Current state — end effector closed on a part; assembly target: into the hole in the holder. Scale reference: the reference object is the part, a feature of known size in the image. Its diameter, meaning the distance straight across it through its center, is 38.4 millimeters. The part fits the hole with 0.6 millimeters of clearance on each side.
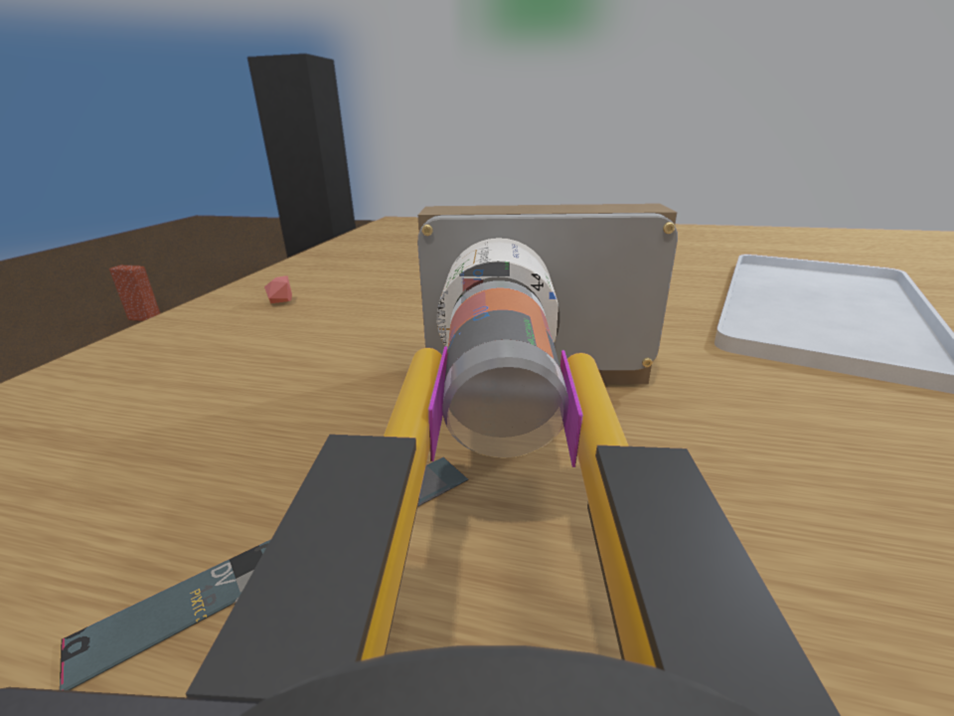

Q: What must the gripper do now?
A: Tilt the part's tail end 3° to the left and 5° toward the viewer, pivoting on its leading end. Shift the part 3.0 mm away from the viewer. Then guide it straight in.
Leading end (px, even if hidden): [497, 323]
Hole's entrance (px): [498, 321]
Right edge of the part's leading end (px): [539, 322]
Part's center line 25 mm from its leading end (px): [500, 354]
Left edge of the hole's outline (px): [451, 321]
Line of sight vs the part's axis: 28°
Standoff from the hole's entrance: 8.5 mm
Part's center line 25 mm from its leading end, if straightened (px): [497, 349]
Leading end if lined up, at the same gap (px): [497, 329]
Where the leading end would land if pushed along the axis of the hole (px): [497, 315]
